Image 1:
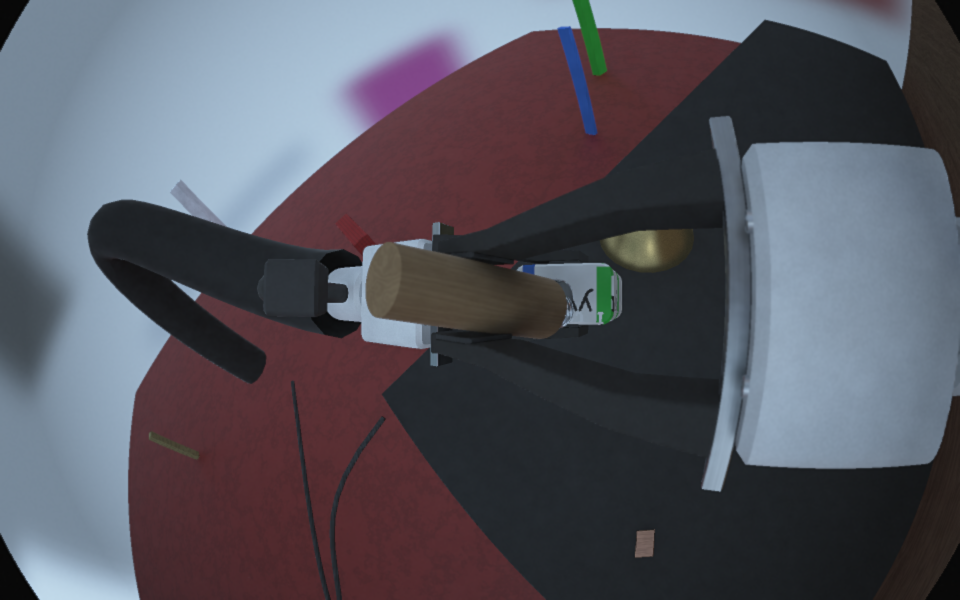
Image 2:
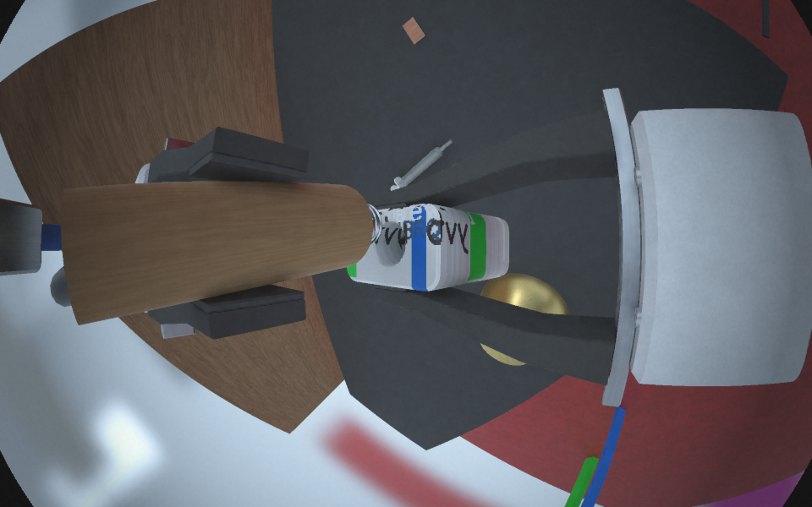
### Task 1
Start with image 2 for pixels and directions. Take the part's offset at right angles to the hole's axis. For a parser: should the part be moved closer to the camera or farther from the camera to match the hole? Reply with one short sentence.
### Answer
It should be moved closer to the camera.

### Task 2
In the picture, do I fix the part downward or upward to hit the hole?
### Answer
Fix it downward in the picture.

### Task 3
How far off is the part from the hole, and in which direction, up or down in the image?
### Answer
7 mm up

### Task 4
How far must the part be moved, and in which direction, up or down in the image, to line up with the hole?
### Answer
7 mm down

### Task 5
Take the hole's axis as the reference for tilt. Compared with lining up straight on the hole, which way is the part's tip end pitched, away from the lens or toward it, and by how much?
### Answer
Away from the lens, 18°

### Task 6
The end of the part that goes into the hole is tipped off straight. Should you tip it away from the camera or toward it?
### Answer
toward

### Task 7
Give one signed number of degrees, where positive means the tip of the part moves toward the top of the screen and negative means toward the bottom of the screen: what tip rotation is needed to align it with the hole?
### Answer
-5

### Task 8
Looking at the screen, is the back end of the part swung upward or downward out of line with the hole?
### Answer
downward

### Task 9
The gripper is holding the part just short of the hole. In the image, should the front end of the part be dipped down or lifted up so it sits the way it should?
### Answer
down
